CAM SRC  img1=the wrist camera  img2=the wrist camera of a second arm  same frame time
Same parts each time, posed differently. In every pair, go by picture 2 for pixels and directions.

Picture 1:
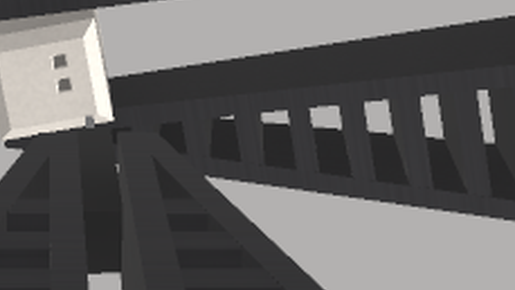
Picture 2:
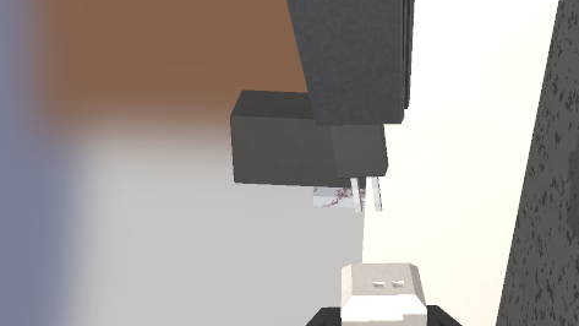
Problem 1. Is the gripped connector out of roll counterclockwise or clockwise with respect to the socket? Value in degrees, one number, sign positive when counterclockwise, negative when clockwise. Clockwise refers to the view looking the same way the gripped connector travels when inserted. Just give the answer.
-11
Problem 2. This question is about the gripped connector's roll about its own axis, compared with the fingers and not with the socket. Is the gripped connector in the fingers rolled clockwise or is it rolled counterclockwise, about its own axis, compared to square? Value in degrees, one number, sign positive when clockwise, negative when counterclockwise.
0
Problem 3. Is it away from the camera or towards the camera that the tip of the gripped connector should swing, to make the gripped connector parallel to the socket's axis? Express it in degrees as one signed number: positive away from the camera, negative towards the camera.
-1

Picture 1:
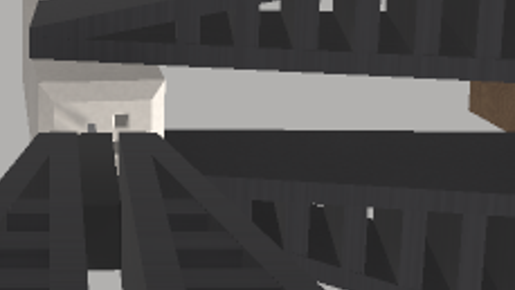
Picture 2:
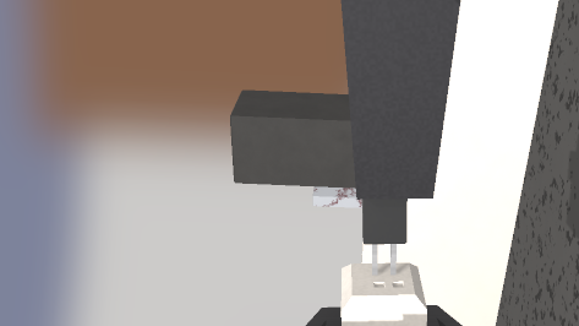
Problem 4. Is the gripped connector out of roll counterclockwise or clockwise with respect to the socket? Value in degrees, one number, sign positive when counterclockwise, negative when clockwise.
2
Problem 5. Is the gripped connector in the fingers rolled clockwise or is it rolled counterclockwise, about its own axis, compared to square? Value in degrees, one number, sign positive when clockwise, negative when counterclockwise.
-2
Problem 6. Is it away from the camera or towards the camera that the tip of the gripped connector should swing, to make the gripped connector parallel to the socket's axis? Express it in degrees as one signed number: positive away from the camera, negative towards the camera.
4

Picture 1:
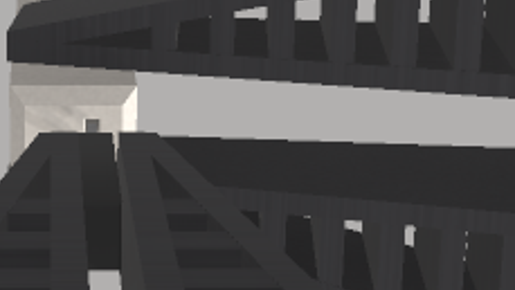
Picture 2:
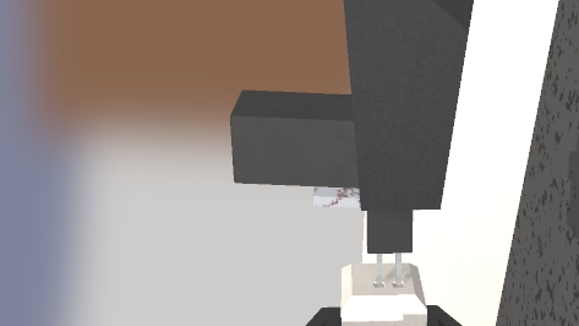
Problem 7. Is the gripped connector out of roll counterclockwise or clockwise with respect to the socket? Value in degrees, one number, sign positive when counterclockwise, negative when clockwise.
0
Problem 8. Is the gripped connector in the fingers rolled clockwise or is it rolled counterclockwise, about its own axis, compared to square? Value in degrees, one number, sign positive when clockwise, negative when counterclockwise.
0
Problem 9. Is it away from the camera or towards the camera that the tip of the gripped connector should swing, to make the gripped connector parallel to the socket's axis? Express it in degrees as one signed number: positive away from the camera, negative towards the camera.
0

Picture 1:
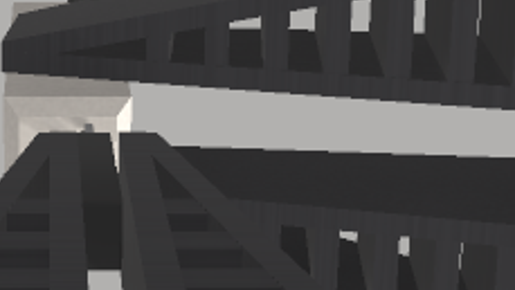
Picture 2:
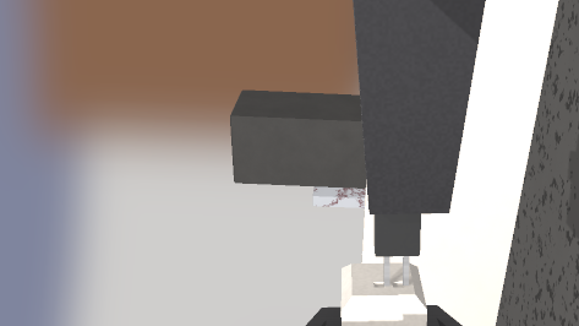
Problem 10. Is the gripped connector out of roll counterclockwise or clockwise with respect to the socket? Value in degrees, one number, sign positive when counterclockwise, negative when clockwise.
0
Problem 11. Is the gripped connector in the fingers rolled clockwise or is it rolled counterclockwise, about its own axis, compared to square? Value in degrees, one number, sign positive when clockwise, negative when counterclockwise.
0
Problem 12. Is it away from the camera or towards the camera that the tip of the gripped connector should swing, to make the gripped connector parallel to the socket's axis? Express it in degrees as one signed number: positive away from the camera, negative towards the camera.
-1

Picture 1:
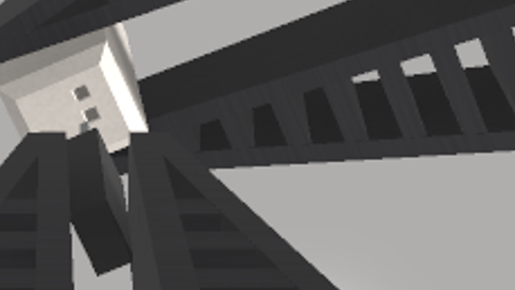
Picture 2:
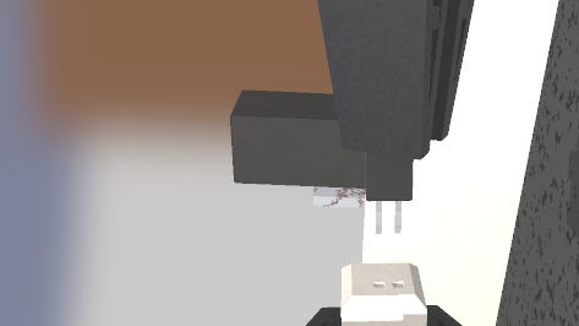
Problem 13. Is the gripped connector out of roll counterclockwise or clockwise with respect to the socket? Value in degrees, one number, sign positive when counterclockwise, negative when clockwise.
0
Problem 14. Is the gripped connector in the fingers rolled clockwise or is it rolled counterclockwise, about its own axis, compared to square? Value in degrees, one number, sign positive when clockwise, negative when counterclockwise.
-24
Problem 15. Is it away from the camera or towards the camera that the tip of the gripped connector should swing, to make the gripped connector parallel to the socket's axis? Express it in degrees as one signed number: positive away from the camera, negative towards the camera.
0

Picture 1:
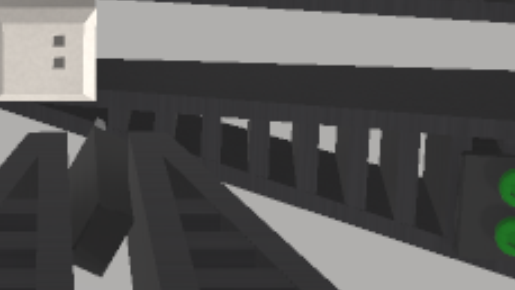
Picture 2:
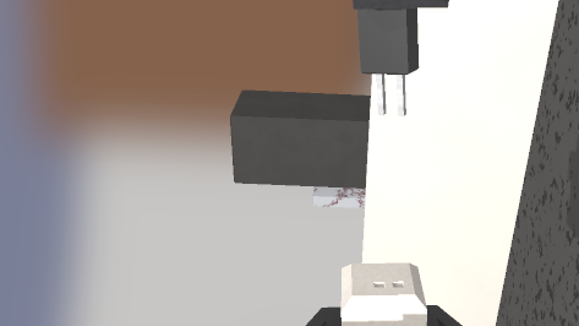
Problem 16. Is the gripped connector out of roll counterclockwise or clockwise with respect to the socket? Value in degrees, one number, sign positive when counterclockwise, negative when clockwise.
-27
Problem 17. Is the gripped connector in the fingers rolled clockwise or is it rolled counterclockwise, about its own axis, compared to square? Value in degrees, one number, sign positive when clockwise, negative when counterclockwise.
27
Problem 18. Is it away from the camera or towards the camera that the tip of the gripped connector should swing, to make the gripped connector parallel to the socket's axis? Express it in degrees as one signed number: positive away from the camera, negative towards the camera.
0
